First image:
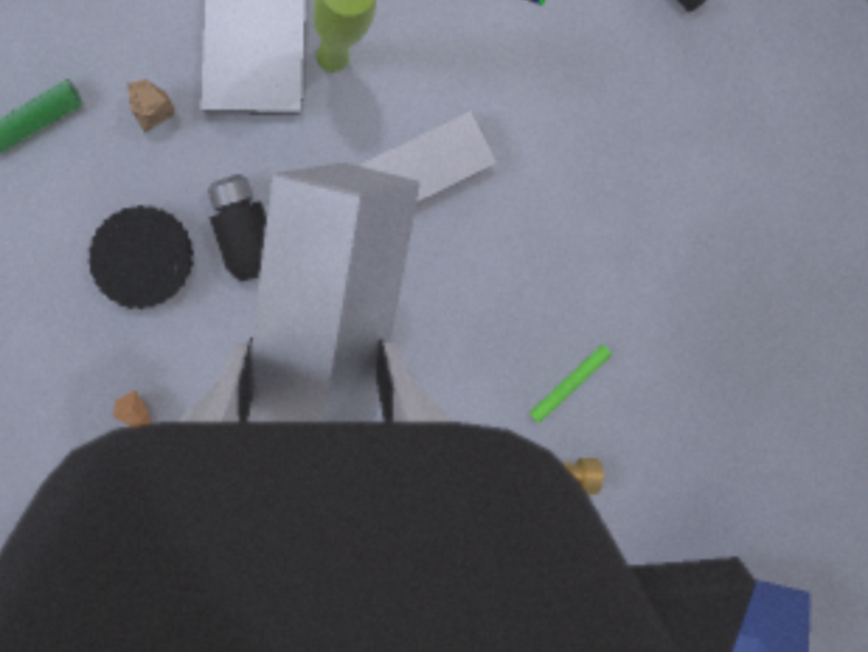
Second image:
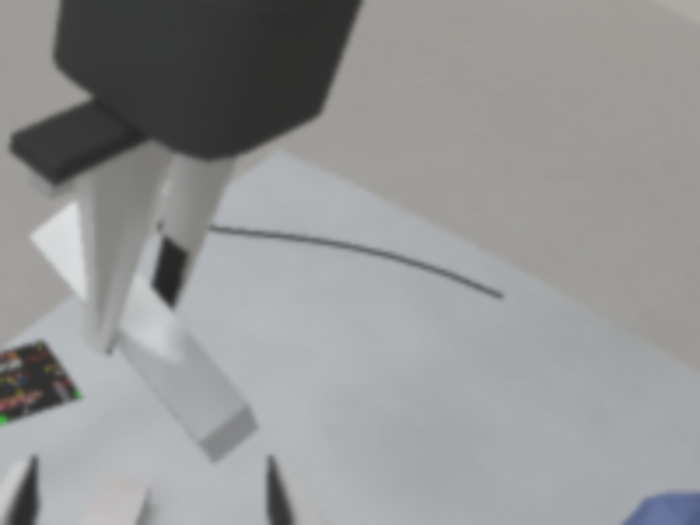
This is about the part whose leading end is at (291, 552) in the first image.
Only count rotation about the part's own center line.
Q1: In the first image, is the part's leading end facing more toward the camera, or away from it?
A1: away
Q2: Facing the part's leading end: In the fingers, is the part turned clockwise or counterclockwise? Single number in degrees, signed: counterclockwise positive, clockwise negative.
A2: 30
